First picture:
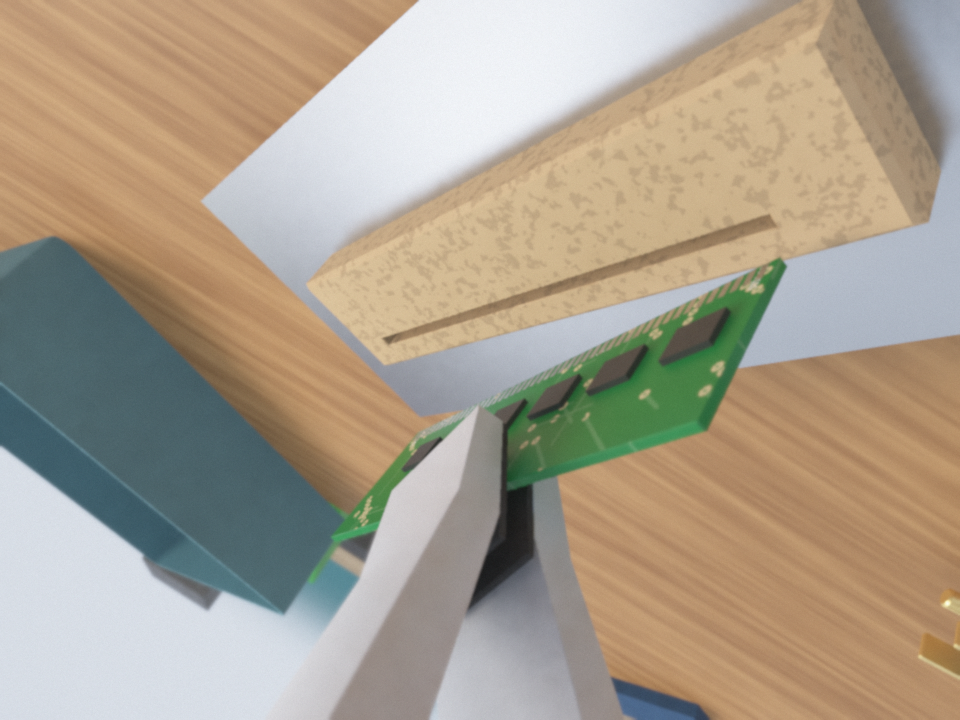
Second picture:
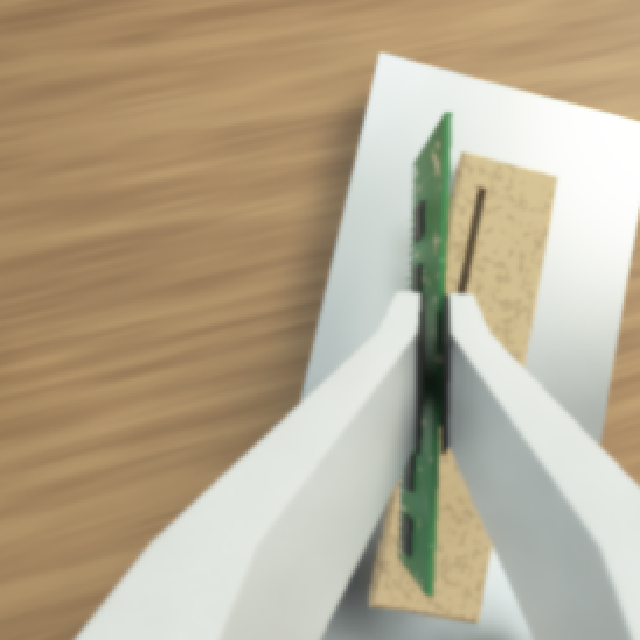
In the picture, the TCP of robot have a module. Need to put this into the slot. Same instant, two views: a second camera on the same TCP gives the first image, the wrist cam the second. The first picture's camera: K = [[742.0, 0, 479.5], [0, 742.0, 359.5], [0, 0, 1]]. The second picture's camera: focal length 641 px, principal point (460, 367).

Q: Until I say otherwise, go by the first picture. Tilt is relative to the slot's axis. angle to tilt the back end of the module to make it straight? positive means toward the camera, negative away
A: -6°
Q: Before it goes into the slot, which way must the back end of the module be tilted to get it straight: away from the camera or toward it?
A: The back end must be tilted 6° away from the camera.
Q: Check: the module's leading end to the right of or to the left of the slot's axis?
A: right
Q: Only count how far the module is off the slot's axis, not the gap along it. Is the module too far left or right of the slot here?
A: right
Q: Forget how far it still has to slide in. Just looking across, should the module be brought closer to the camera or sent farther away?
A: closer
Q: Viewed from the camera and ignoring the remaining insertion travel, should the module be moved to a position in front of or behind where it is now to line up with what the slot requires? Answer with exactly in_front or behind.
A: in_front
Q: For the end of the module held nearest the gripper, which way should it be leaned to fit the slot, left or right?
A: right
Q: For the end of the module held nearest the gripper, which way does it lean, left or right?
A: left
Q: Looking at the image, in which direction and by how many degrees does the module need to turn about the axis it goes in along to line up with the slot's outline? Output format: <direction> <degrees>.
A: clockwise 10
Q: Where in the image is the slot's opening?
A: (525, 298)
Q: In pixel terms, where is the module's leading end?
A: (551, 372)
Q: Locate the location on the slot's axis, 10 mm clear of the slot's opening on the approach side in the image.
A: (501, 337)
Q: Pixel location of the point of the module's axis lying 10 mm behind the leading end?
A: (524, 408)
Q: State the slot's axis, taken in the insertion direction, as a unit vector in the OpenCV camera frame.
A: [0.46, -0.72, 0.52]
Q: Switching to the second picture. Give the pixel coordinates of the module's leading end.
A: (408, 357)
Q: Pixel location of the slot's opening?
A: (448, 360)
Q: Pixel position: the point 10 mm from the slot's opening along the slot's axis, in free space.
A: (453, 355)
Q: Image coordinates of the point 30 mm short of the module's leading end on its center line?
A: (437, 351)
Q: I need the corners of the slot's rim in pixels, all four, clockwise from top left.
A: (477, 193), (485, 195), (417, 540), (408, 539)
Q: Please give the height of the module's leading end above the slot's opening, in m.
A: 0.0089 m
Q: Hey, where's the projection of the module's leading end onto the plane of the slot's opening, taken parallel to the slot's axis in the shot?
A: (405, 361)
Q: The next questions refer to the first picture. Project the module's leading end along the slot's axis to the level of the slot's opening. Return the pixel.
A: (571, 336)
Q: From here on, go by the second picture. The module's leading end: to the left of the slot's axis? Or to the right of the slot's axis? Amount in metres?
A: left, 0.0111 m
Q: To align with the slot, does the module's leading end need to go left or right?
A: right
